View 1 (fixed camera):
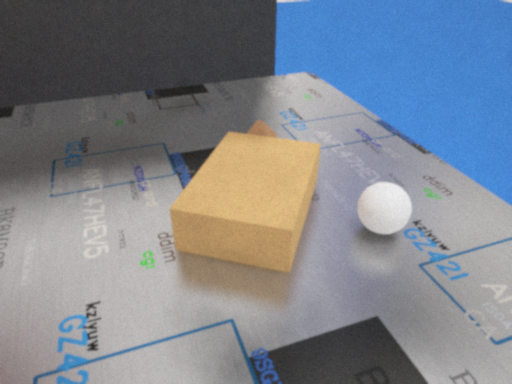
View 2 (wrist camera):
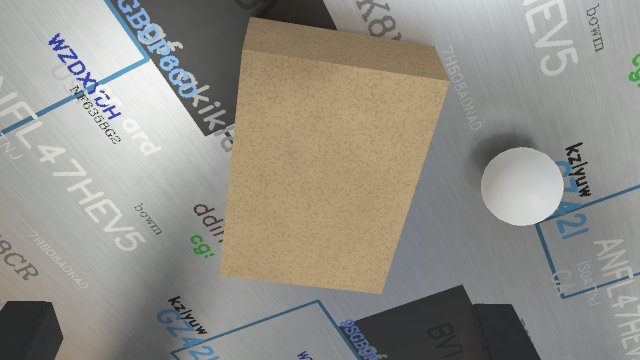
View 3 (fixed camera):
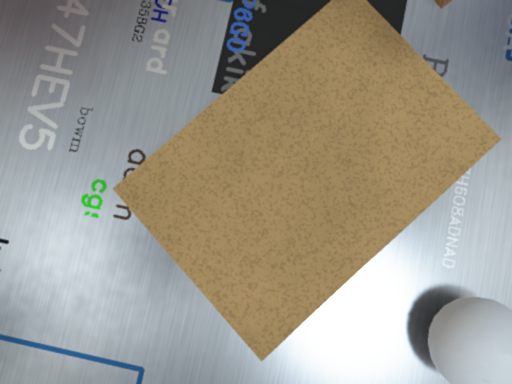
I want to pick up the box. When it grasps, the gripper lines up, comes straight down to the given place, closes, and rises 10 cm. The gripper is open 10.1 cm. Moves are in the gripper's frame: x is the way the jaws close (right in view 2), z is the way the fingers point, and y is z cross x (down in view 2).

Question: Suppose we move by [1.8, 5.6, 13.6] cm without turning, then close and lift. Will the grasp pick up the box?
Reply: Yes.
